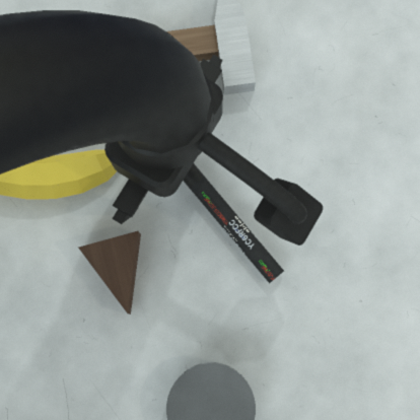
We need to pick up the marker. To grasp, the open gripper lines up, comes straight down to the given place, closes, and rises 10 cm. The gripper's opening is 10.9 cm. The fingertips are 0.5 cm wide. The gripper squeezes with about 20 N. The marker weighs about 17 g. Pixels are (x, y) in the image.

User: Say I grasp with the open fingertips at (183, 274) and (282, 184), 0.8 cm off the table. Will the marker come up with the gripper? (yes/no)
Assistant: yes
